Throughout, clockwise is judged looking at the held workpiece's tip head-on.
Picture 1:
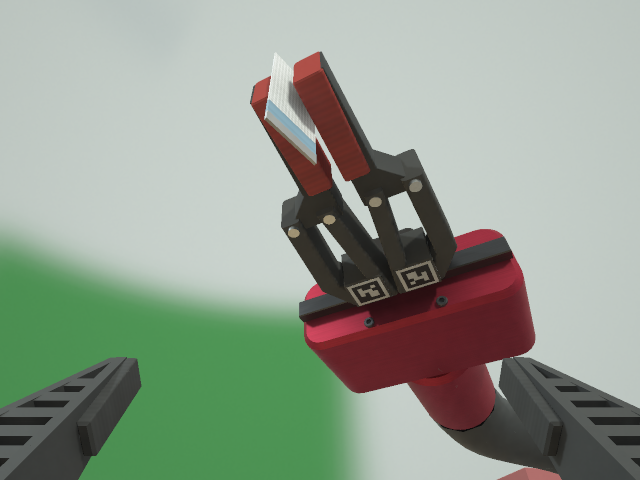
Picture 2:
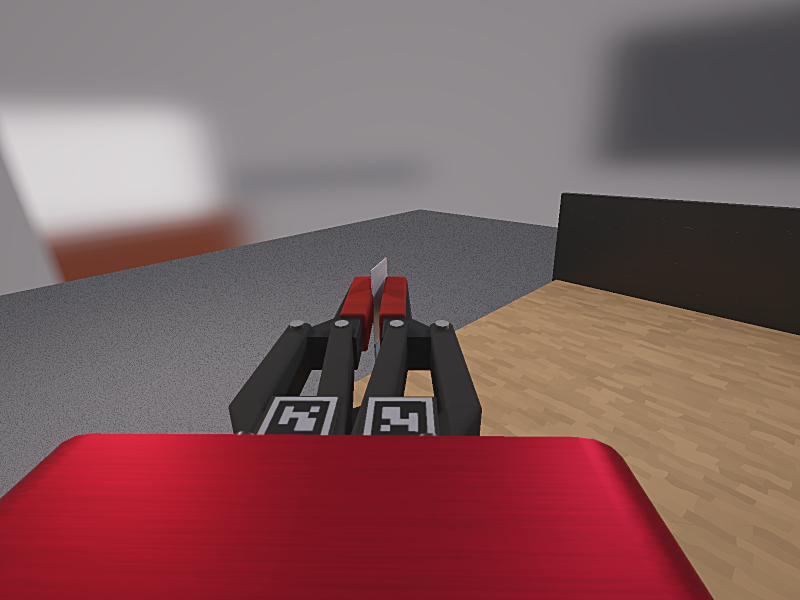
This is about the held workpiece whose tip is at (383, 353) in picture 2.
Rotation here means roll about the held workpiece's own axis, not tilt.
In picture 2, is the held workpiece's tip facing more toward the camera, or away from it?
Away
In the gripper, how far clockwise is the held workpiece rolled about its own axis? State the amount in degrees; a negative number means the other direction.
-16
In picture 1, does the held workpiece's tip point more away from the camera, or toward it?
Toward
